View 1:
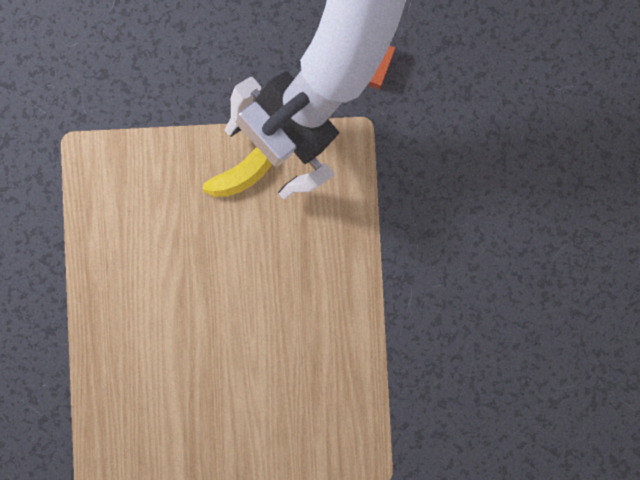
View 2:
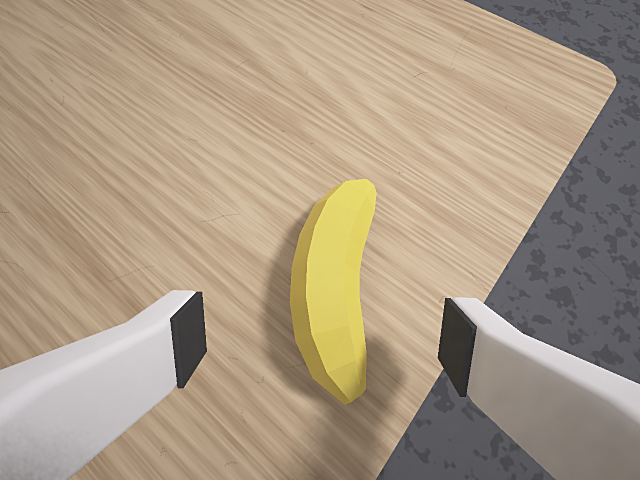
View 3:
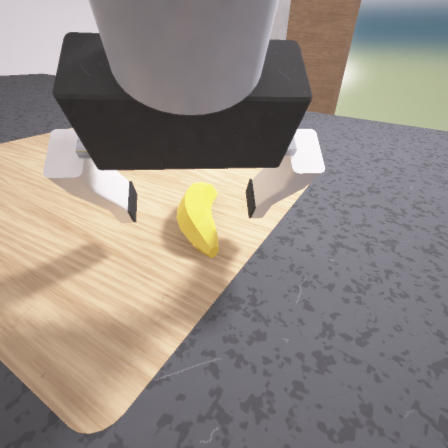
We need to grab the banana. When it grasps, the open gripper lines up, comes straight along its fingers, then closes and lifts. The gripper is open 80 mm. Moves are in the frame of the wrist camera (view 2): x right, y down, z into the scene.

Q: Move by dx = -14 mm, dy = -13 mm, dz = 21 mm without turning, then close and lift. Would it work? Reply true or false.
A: true

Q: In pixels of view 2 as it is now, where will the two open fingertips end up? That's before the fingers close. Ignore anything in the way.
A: (189, 276) and (384, 281)

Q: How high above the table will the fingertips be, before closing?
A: 13 mm

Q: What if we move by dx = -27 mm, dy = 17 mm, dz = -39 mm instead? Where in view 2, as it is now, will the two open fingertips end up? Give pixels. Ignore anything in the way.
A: (10, 450) and (384, 462)

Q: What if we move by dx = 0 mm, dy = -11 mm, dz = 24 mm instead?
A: (226, 279) and (418, 284)

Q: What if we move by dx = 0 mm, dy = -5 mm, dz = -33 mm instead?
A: (151, 340) and (498, 349)

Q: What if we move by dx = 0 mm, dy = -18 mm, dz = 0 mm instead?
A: (205, 268) and (440, 273)
